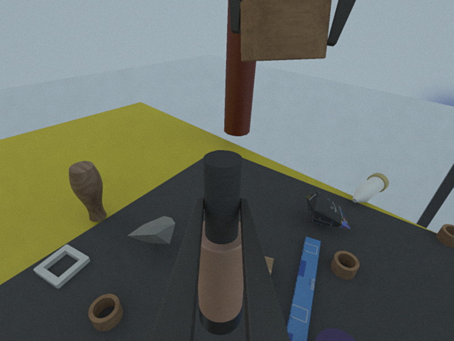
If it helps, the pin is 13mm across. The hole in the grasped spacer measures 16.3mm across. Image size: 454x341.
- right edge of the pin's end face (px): (242, 159)
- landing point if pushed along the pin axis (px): (270, 158)
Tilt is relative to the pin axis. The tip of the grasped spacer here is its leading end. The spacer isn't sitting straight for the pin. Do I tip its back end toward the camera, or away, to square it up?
Toward
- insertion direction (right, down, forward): [-0.02, 0.87, 0.49]
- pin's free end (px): (222, 158)
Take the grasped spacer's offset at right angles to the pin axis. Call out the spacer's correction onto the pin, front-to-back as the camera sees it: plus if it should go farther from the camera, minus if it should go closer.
-2.0 mm
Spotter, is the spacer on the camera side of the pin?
No
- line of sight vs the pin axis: 64°
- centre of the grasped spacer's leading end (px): (282, 60)
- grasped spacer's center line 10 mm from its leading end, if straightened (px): (287, 18)
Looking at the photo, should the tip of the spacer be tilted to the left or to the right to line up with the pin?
To the left.
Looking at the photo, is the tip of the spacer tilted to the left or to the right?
To the right.
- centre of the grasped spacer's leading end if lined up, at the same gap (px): (224, 59)
